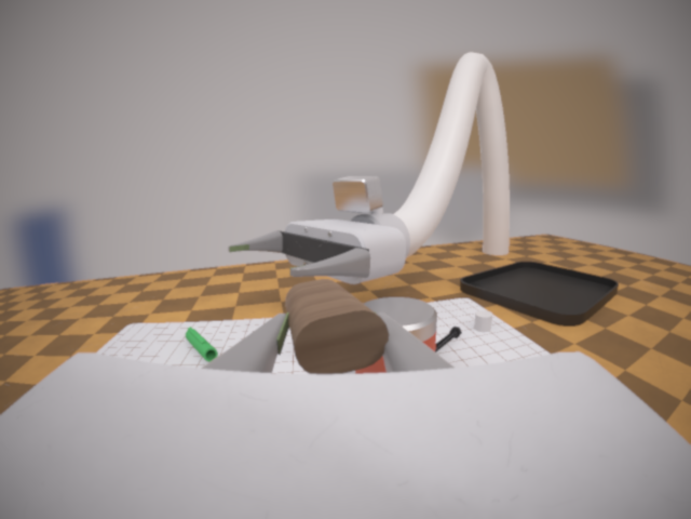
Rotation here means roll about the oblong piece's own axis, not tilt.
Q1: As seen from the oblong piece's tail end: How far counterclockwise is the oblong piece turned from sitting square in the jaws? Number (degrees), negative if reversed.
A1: 9
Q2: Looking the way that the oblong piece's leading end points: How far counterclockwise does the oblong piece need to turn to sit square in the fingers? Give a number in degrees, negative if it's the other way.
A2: -9
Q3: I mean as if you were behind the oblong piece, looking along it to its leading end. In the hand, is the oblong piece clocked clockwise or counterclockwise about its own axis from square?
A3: Counterclockwise
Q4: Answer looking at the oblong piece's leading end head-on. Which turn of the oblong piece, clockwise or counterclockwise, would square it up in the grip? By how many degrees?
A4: 9 degrees counterclockwise
